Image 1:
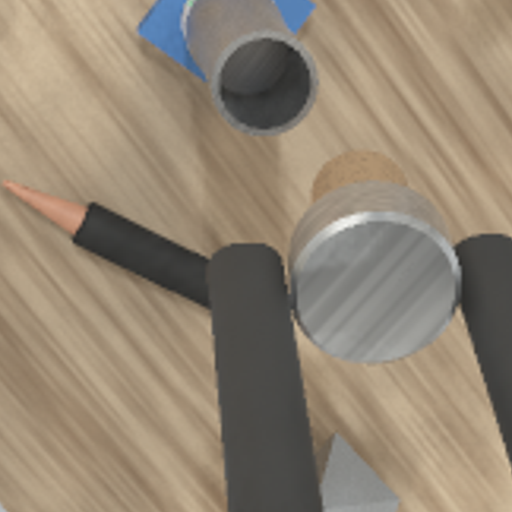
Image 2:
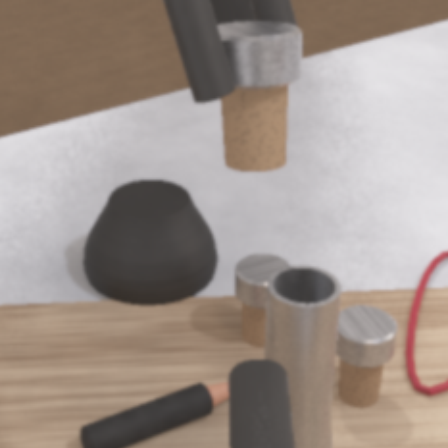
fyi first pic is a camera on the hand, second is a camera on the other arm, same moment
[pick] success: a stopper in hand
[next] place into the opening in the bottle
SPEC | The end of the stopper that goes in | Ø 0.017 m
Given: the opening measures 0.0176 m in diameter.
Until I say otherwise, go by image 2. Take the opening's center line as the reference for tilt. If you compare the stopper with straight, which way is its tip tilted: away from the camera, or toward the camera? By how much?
Toward the camera, 9 degrees
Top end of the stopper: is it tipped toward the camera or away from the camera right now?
away
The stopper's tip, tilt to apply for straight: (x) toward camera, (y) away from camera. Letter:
y
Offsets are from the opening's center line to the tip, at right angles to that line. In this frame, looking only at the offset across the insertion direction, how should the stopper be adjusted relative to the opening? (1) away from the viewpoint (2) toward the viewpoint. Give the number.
1
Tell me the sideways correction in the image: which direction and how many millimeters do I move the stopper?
Right, 14.6 mm
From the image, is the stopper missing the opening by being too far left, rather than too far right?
Yes
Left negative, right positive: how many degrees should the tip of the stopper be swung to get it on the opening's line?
-3°
